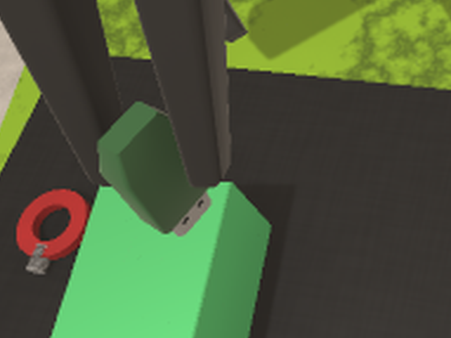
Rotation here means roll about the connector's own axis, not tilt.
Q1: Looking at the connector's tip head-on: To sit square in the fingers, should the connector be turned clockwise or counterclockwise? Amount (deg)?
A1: 30° clockwise
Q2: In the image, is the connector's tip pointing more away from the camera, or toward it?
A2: away
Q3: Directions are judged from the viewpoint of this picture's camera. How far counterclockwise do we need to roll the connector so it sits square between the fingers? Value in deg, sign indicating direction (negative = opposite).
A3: +30
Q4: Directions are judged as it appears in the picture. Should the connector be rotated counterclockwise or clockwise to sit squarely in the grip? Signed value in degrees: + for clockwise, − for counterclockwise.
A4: -30
